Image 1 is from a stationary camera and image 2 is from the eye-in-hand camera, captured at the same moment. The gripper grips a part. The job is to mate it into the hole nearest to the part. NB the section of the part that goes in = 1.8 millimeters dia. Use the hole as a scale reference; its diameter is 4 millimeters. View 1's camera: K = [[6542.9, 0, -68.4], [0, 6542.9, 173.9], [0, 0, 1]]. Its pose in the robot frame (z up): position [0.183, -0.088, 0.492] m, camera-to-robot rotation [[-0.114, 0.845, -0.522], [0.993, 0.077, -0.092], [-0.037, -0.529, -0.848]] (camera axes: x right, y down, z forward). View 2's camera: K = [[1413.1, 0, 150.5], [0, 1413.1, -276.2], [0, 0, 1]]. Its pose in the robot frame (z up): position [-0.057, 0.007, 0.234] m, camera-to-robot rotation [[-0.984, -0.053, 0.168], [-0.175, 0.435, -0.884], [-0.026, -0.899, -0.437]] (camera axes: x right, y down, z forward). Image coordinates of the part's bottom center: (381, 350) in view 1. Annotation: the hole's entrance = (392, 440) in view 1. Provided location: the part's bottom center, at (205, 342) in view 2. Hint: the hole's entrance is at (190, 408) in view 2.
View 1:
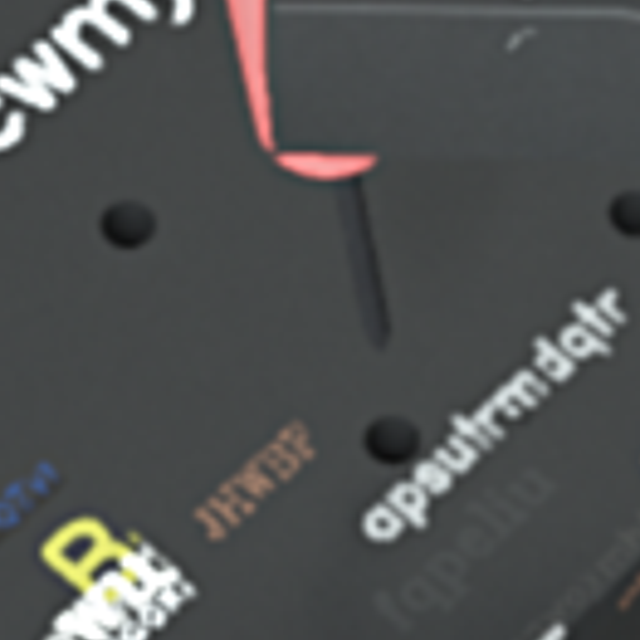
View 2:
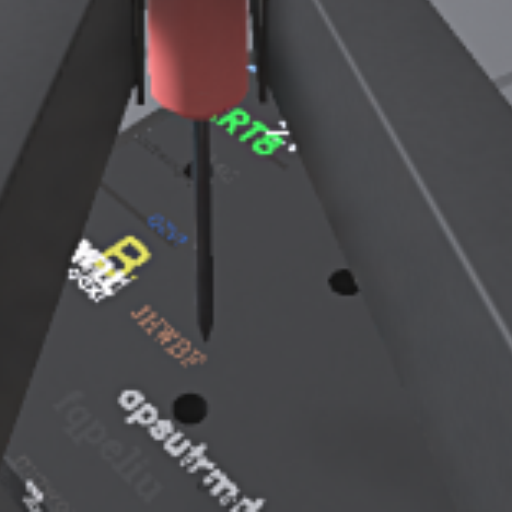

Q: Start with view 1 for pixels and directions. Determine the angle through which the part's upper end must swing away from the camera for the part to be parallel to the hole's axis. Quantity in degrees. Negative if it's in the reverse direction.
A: 1
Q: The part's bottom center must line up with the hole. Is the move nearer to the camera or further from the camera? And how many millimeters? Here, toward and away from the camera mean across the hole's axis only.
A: 2 mm nearer
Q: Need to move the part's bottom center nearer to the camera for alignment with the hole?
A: Yes
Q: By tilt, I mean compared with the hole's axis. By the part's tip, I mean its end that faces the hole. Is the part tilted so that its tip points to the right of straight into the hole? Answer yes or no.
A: yes
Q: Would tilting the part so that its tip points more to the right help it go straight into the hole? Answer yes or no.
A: no
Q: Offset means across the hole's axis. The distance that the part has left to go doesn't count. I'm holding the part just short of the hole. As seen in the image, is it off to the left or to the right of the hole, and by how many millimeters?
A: To the left, 1 mm
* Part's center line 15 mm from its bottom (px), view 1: (358, 238)
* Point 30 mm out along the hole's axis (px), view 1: (402, 210)
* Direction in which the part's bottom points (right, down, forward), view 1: [0.16, 0.51, 0.84]
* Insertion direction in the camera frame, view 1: [0.04, 0.53, 0.85]
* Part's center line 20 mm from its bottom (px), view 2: (201, 182)
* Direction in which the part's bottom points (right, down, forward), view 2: [0.03, 0.95, 0.32]
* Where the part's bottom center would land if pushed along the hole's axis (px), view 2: (206, 402)
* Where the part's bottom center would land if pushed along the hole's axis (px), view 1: (378, 418)
